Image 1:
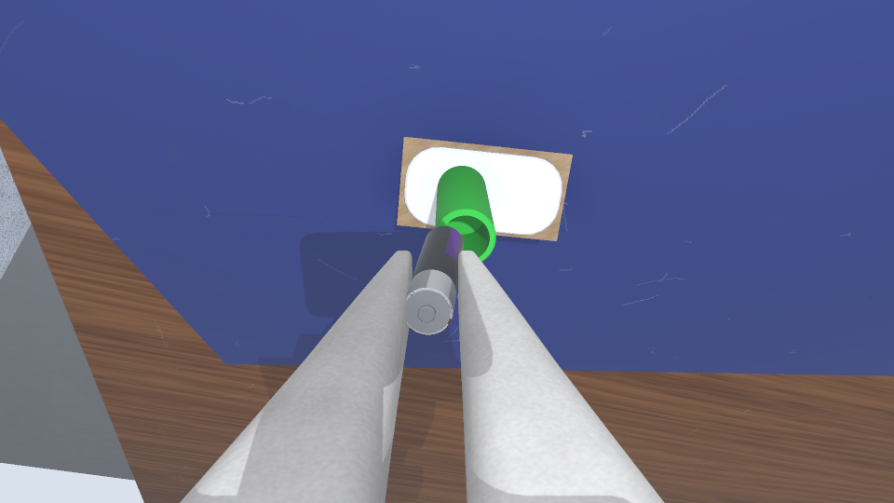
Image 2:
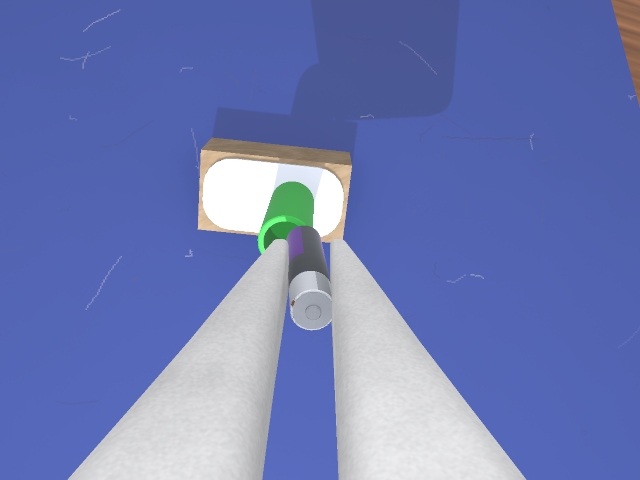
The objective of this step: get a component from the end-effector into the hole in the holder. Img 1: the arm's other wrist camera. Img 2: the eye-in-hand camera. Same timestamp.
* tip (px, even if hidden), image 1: (444, 243)
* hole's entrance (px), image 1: (465, 238)
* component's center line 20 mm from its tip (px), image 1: (437, 270)
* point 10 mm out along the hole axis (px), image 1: (466, 252)
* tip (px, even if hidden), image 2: (303, 241)
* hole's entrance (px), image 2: (285, 242)
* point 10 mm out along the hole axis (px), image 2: (283, 253)
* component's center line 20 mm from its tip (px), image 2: (307, 268)
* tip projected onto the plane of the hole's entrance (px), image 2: (303, 239)
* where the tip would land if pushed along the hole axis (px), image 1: (444, 241)
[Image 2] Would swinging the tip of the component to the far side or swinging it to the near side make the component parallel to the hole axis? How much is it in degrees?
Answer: 2° to the far side
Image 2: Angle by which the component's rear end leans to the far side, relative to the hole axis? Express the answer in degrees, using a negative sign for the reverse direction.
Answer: 2
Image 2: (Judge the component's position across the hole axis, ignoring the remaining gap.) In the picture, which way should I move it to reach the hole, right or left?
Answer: left
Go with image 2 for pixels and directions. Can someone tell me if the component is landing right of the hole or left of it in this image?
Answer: It's landing right of it.
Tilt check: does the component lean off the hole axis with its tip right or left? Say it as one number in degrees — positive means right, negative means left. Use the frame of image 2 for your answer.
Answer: -5
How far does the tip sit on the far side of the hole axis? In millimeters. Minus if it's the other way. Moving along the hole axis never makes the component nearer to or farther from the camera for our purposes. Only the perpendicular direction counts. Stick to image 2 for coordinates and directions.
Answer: -2
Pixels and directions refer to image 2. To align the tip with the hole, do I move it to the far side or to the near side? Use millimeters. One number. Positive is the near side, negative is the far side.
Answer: -2
